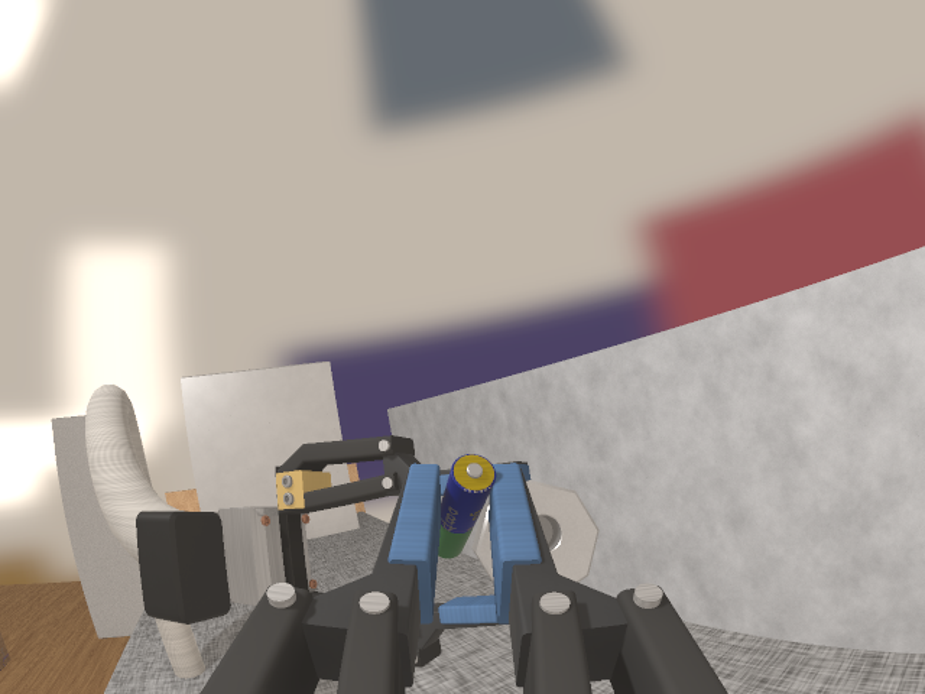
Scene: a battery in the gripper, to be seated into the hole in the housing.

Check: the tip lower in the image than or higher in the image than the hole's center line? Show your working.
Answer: Tip at [446, 543], hole at [542, 534]
Gap along the axis ≈ 11.6 mm
Pushed straight in, it lands at [445, 540]
Its miss has a component of 4.7 px down in the image
Scale that way ≈ 2.93 px/mm
Offset = 4.7 / 2.93 = 1.6 mm
Answer: lower

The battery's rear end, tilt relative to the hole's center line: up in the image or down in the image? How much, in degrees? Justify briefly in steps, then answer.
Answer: Tip at [446, 543]
30 mm back along its center line: [463, 499]
If it were straight, that would be at [450, 552]
The difference has a component of 52.2 px up in the image
At about 3.97 px/mm, that's 52.2 / 3.97 = 13.1 mm
Its rear end leans asin(13.1 / 30) = 26° that way, so its tip points down in the image
Answer: 26° up

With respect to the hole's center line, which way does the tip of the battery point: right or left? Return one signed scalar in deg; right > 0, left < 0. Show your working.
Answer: Tip at [446, 543]
30 mm back along its center line: [463, 499]
If it were straight, that would be at [450, 552]
The difference has a component of 14.0 px right
At about 4.06 px/mm, that's 14.0 / 4.06 = 3.4 mm
Its rear end leans asin(3.4 / 30) = 7° that way, so its tip points left
Answer: -7
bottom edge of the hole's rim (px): [543, 552]
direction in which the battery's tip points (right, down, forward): [-0.17, 0.71, 0.68]
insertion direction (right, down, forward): [-0.06, 0.34, 0.94]
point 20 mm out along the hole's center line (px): [558, 537]
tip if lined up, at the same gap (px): [551, 535]
